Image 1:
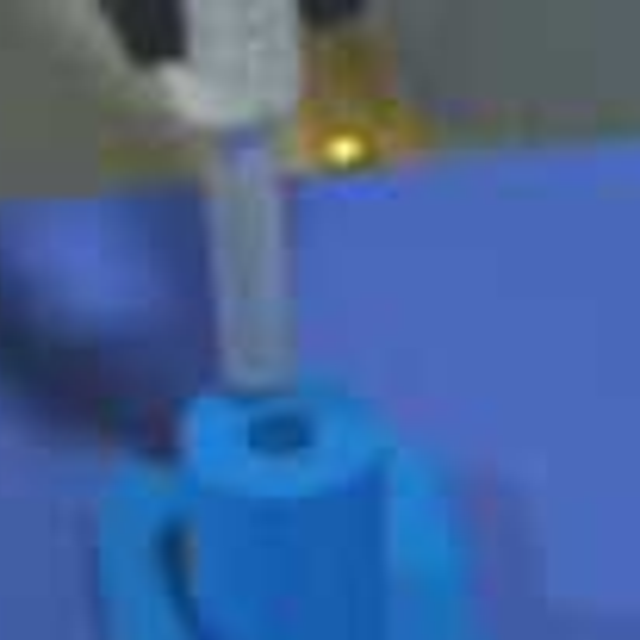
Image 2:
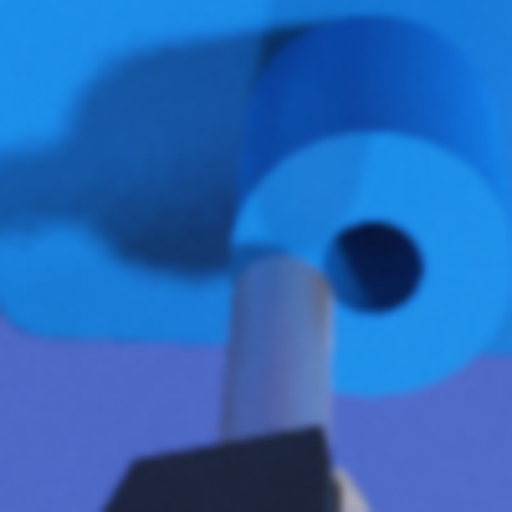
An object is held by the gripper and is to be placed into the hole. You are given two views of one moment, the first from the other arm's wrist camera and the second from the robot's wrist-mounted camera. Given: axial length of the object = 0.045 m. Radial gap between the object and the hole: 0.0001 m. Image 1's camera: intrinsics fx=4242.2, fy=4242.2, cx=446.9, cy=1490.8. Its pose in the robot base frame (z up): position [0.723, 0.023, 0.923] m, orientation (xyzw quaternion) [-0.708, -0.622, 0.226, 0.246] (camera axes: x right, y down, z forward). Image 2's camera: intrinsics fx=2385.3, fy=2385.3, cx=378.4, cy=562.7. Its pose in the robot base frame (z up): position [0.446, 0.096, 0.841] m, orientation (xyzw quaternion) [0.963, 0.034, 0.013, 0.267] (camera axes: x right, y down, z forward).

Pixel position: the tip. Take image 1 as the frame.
[258, 377]
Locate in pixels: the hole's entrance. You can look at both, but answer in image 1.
[281, 433]
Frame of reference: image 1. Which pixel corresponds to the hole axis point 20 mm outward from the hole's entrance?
[269, 212]
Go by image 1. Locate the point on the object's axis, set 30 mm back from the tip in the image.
[231, 36]
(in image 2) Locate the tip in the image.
[282, 296]
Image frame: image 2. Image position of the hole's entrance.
[372, 268]
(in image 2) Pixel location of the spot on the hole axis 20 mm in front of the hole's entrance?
[375, 436]
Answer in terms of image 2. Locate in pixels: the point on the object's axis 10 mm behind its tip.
[277, 379]
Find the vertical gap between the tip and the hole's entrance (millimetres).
1.8 mm
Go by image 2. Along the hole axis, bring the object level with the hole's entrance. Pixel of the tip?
[283, 282]
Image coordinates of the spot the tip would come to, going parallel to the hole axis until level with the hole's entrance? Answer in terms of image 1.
[259, 396]
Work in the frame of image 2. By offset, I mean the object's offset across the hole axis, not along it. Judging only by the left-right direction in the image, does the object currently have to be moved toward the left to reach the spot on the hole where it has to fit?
No
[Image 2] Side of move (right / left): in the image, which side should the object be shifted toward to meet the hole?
Right
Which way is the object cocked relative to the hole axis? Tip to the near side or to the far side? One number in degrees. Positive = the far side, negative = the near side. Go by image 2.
-1
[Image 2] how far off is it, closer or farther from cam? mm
farther, 1.0 mm
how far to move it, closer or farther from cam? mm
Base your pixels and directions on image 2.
closer, 1.0 mm
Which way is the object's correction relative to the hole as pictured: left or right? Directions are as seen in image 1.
Right
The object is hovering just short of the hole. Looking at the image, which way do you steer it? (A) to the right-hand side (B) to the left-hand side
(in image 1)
A
